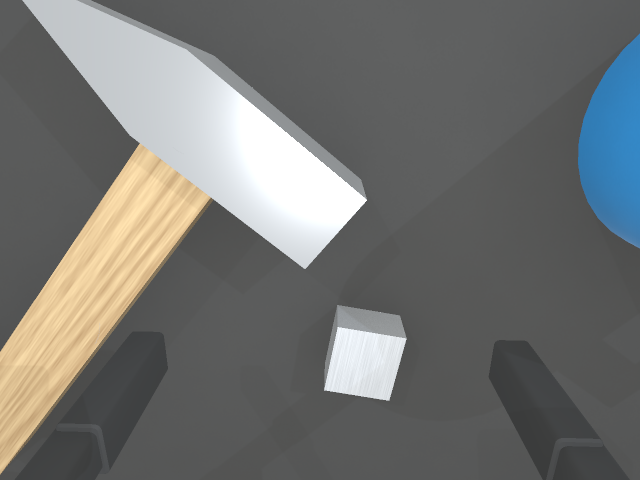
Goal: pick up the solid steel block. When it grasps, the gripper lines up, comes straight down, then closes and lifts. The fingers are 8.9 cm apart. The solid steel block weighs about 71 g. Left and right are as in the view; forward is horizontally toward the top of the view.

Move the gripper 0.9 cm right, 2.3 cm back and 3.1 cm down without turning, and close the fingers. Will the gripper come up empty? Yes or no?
No
